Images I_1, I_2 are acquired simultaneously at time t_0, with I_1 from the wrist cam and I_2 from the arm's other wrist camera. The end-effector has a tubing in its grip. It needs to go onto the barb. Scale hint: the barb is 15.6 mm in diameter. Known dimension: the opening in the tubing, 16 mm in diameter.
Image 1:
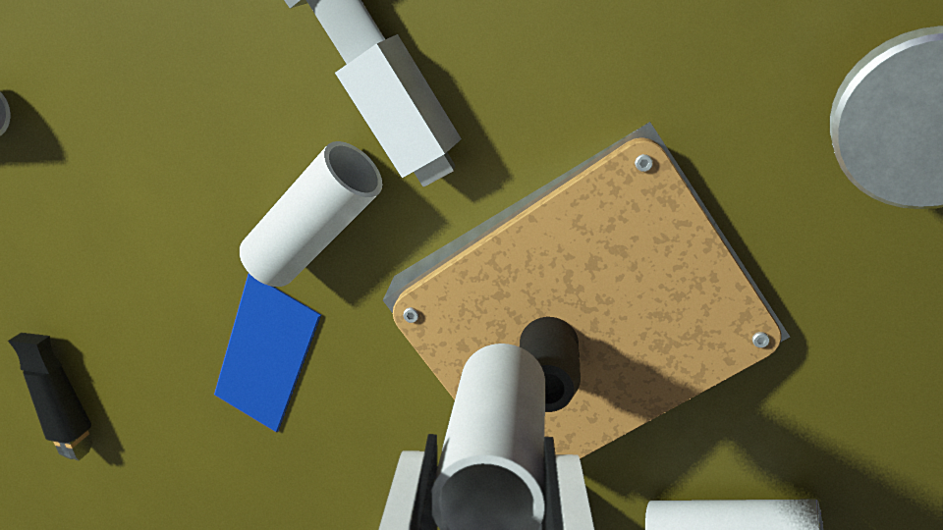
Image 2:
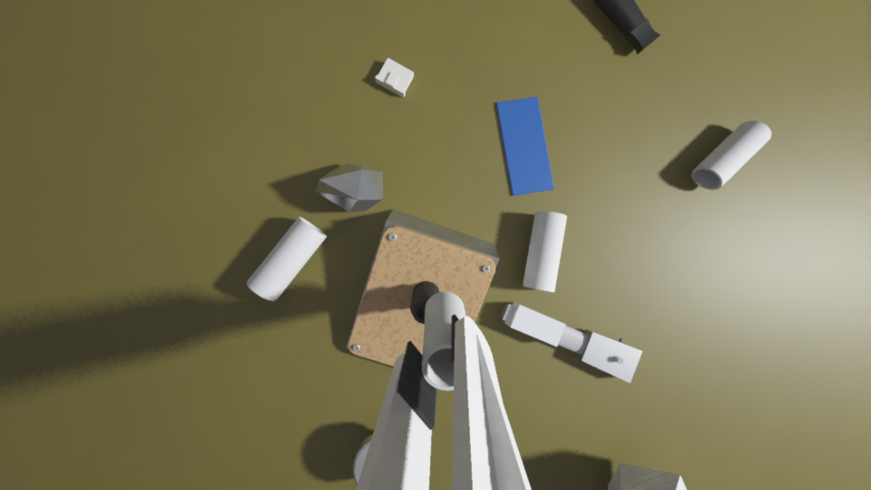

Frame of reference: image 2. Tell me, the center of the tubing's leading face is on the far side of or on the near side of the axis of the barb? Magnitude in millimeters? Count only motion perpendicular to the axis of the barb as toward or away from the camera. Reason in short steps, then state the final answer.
Image 2: leading end at (444, 309), barb at (424, 312)
Image 1: leading end at (503, 381), barb at (547, 389)
Let g be the gap along the axis, d the offset away from image 2's camera, and s the offset to the right in image 2
s ≈ 9.9 mm
In image 2 it looks -2.3 mm out along the axis: 0.42 g + 0.9 d - 0.06 s = -2.3
In image 1 it looks -1.1 mm out along the axis: 0.46 g - 0.72 d - 0.52 s = -1.1
Solving: g = 3.4 mm, d = -3.5 mm
Final answer: near side, 3.5 mm

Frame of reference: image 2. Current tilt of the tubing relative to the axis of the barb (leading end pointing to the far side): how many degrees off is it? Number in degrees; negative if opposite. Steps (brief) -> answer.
If it were straight, the tubing would be seen about 25° from end-on
It's seen about 26° from end-on
Its back end leans 26 - 25 = 1° to the far side, so its leading end points to the near side
Final answer: -1
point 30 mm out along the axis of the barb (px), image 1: (545, 461)
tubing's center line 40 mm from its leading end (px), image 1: (489, 481)
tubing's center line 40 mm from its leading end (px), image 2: (447, 356)
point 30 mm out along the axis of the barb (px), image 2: (422, 344)
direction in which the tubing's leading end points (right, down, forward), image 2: [0.00, -0.27, 0.96]
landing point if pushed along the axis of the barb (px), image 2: (444, 306)
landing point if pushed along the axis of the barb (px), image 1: (504, 375)

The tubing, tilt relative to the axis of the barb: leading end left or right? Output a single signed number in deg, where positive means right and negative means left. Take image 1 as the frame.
-1

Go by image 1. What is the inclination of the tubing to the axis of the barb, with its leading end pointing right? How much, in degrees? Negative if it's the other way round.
-1
